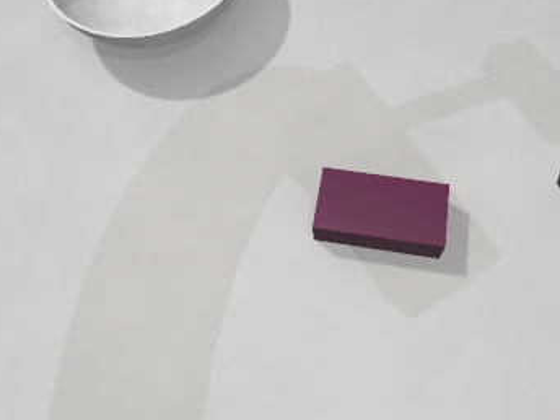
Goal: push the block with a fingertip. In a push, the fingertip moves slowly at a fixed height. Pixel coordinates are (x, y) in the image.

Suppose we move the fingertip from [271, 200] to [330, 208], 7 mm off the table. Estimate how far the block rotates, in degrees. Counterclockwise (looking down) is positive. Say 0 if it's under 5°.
0
